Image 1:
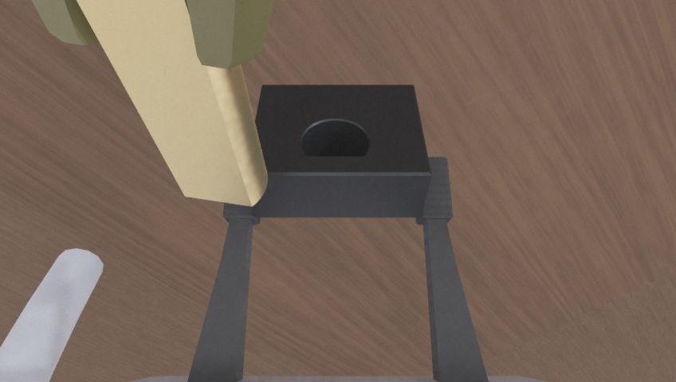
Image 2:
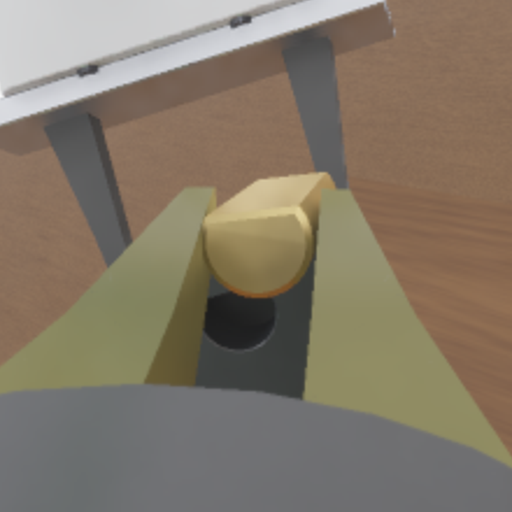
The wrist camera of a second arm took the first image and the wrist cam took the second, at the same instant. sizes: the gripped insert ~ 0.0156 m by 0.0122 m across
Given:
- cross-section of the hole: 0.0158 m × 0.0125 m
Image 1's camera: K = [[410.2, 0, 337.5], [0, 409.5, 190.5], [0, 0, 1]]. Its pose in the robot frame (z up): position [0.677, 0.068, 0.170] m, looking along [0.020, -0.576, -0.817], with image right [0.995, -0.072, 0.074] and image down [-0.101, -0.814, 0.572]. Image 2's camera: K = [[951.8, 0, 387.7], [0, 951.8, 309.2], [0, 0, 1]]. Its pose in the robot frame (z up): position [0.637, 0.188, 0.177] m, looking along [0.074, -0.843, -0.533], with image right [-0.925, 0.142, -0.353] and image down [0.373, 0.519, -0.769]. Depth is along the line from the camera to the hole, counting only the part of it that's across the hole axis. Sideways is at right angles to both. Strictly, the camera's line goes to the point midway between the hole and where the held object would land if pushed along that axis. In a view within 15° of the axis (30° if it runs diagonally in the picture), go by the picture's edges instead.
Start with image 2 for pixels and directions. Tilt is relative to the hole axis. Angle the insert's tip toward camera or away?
toward
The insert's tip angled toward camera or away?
away
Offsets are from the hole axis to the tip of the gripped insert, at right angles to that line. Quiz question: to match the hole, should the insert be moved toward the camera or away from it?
Away from it
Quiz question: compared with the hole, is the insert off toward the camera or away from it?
Toward it
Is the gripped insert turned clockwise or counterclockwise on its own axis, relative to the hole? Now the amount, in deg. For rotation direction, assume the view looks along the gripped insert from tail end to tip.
clockwise, 10.2°
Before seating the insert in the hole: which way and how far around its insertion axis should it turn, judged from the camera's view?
counterclockwise 10.2°
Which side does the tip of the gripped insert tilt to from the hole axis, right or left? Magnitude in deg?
right, 3.0°
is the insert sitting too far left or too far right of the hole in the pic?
too far right
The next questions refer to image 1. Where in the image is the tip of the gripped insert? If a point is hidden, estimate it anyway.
(227,185)
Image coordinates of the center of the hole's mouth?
(335,141)
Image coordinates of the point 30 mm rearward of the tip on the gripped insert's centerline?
(174,49)
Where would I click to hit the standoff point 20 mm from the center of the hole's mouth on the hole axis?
(334,67)
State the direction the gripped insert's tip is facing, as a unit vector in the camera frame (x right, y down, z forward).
[0.01, 0.57, 0.82]
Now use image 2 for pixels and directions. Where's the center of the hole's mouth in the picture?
(236,314)
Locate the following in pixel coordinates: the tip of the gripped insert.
(296,199)
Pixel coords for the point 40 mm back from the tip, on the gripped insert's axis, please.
(264,234)
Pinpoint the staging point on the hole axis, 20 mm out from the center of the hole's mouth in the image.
(219,349)
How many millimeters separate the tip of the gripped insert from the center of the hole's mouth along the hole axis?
7.7 mm
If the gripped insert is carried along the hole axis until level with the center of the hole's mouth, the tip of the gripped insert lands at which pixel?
(299,191)
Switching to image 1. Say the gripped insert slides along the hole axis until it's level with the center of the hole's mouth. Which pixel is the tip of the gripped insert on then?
(235,209)
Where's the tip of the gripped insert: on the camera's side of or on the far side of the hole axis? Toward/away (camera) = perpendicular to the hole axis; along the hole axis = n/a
camera's side
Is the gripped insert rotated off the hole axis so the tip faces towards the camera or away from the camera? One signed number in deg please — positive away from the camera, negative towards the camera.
4.6
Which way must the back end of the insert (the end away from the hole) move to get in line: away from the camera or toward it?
Away from the camera
